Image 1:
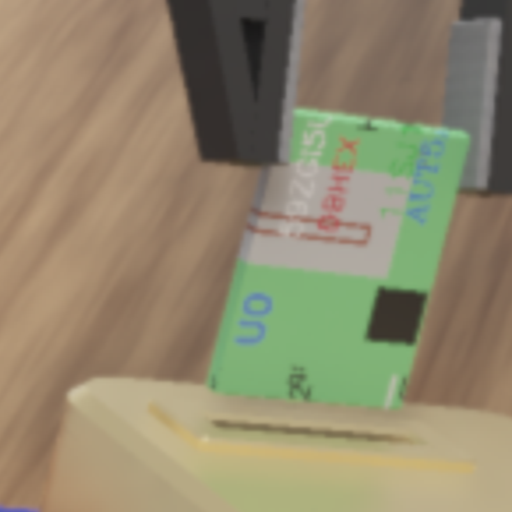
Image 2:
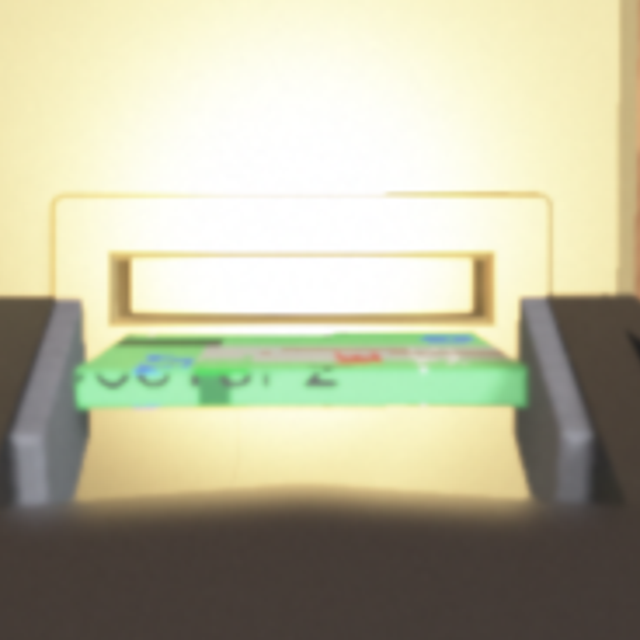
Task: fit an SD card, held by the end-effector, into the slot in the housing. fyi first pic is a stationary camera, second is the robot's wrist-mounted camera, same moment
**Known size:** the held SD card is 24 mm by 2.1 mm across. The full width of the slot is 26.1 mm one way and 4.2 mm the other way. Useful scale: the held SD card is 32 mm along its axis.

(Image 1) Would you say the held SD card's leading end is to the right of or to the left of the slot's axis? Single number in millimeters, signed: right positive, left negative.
-2.0
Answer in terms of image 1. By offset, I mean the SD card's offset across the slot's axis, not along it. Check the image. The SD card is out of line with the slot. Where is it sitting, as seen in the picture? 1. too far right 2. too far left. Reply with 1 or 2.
2
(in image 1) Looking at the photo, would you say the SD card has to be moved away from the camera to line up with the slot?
No
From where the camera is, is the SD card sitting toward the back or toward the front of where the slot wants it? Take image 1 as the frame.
back
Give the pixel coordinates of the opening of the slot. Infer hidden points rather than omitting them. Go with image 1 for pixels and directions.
(315, 428)
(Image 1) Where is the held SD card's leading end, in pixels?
(304, 399)
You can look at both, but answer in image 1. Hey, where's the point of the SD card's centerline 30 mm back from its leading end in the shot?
(370, 138)
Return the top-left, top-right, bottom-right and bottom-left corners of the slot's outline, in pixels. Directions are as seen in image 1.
(203, 413), (406, 430), (424, 443), (220, 426)
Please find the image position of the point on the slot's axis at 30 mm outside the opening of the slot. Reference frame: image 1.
(385, 167)
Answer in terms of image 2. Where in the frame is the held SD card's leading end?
(300, 346)
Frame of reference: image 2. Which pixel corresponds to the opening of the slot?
(301, 288)
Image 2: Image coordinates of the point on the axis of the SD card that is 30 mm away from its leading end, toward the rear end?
(301, 385)
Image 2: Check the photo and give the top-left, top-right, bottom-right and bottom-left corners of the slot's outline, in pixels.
(116, 259), (486, 258), (486, 317), (116, 318)
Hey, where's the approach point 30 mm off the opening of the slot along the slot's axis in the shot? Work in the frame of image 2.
(301, 302)
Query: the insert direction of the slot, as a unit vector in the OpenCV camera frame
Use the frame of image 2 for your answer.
[0.00, -0.08, 1.00]
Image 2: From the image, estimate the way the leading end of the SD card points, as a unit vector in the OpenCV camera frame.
[0.00, -0.09, 1.00]
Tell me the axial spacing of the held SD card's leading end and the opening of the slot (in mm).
2.0 mm
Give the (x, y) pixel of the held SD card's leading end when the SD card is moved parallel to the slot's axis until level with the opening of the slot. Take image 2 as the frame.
(300, 344)
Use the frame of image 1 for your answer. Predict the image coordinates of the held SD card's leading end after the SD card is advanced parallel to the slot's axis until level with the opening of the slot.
(299, 416)
